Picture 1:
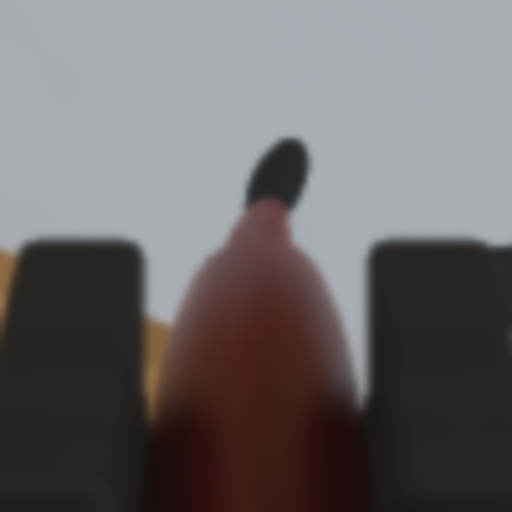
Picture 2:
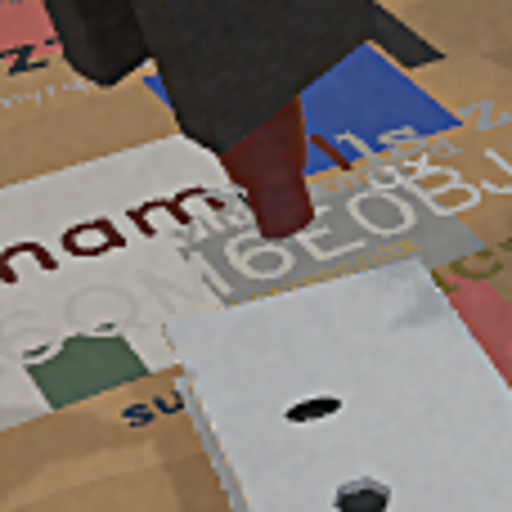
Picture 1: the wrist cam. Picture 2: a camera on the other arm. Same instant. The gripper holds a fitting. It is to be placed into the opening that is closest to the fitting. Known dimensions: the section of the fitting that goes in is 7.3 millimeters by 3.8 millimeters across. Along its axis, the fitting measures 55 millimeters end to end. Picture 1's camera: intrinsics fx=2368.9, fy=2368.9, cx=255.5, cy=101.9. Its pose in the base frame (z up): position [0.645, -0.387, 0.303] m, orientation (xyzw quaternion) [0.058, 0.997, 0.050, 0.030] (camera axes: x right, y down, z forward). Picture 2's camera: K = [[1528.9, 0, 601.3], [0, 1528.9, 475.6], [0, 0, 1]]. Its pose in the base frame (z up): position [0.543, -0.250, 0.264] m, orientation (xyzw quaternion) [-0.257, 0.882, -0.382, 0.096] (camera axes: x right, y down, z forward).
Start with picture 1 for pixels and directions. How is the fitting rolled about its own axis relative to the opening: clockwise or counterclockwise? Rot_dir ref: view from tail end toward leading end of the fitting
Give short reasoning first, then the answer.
Across its leading end, its midline runs from (227, 239) to (284, 258)
Matched to the opening, that would run from (228, 237) to (283, 260)
So it's rolled about 5° counterclockwise
Answer: Counterclockwise
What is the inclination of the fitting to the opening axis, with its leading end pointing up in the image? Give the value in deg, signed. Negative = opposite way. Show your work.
Leading end at (255, 249)
30 mm back along its center line: (255, 466)
If it were straight, that would be at (223, 347)
The difference has a component of 122.1 px down in the image
At about 19.51 px/mm, that's 122.1 / 19.51 = 6.3 mm
Its tail end leans asin(6.3 / 30) = 12° that way, so its leading end points up in the image
Answer: 12
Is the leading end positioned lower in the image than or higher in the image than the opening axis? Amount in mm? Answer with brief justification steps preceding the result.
Leading end at (255, 249), opening at (276, 184)
Gap along the axis ≈ 29.7 mm
Pushed straight in, it lands at (276, 184)
Its miss has a component of 0.2 px up in the image
Scale that way ≈ 13.2 px/mm
Offset = 0.2 / 13.2 = 0.0 mm
Answer: 0.0 mm
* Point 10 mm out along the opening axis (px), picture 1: (270, 203)
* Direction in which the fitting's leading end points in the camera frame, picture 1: [0.00, -0.31, 0.95]
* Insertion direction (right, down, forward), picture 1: [0.05, -0.10, 0.99]
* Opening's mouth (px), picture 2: (313, 409)
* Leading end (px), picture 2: (288, 225)
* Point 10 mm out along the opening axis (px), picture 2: (305, 351)
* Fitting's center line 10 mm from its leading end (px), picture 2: (268, 165)
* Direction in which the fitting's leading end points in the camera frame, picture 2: [0.06, 0.57, 0.82]
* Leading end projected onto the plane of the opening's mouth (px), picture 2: (313, 409)
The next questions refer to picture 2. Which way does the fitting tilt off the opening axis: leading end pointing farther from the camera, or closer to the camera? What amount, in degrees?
10° farther
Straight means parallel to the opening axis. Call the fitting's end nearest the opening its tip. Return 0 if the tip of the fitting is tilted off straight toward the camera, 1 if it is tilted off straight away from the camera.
1
